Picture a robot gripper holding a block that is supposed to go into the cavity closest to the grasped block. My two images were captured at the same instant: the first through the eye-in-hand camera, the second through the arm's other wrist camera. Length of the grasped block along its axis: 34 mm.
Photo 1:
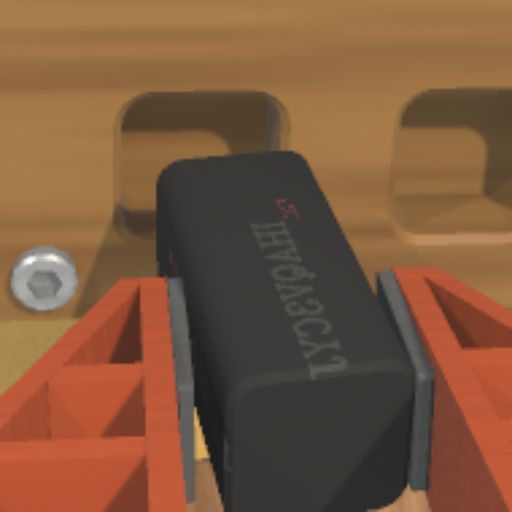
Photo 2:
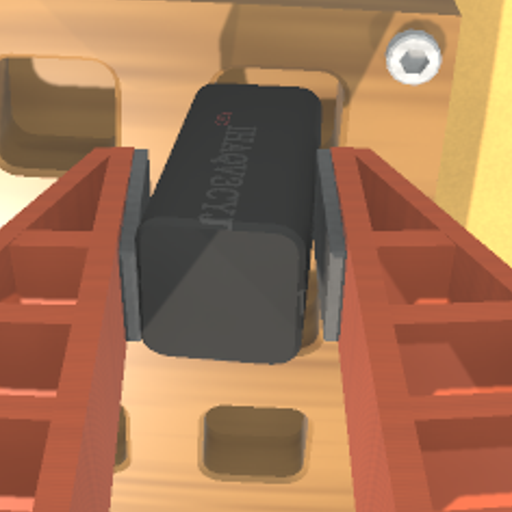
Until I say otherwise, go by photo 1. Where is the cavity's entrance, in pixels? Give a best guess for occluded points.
(201, 172)
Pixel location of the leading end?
(231, 218)
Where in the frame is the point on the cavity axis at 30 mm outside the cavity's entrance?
(237, 326)
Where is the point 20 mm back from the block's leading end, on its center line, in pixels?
(278, 339)
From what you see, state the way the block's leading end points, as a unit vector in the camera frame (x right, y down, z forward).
[-0.19, -0.45, 0.87]
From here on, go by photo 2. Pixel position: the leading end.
(257, 141)
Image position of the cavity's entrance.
(276, 130)
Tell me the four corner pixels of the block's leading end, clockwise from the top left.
(199, 84), (318, 90), (313, 197), (199, 190)
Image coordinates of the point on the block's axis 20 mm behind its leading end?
(237, 221)
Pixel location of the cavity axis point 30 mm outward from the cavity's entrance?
(276, 270)
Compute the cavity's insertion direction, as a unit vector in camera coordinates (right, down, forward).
[0.04, -0.44, 0.90]
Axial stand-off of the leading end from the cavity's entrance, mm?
6.7 mm
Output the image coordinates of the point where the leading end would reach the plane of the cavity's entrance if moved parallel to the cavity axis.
(258, 116)
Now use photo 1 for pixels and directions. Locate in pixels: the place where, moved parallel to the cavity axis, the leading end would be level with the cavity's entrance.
(223, 189)
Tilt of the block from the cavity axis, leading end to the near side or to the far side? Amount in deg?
Near side, 6°
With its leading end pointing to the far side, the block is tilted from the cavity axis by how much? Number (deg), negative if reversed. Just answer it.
-6
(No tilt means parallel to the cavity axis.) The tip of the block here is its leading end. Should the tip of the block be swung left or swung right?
It should be swung right.
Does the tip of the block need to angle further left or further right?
Further right
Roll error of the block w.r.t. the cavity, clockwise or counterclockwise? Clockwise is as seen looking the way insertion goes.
Counterclockwise
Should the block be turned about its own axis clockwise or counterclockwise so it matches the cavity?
Clockwise
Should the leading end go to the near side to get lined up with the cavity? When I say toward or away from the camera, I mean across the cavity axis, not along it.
Yes
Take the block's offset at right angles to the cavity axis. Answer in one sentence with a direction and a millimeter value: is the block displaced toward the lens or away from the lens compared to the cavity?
It is displaced 2.5 mm away from the lens.
